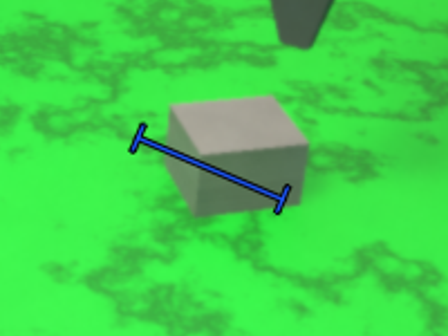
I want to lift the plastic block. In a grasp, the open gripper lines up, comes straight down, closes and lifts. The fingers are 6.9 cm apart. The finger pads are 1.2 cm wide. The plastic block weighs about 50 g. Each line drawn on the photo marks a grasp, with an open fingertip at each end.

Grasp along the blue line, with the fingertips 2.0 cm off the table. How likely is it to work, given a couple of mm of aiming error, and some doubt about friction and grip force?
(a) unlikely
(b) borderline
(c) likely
a
